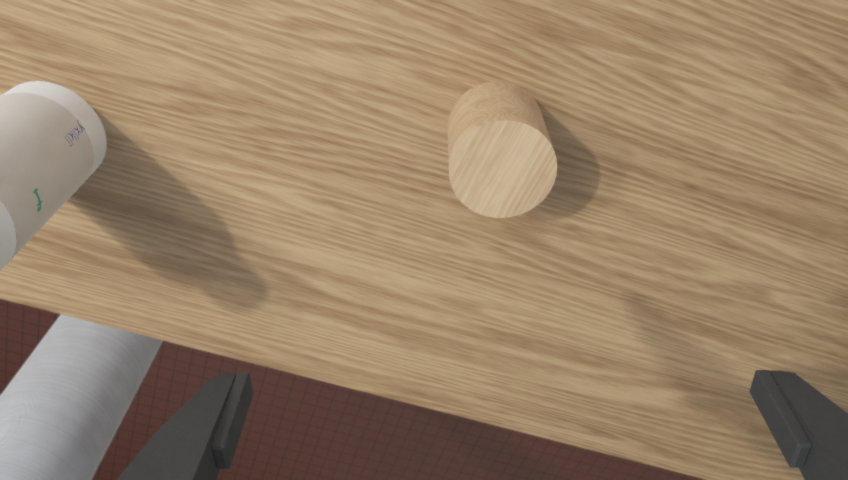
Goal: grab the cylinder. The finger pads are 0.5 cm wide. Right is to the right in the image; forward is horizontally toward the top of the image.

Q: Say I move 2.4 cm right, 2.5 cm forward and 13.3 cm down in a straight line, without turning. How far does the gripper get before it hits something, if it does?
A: All the way
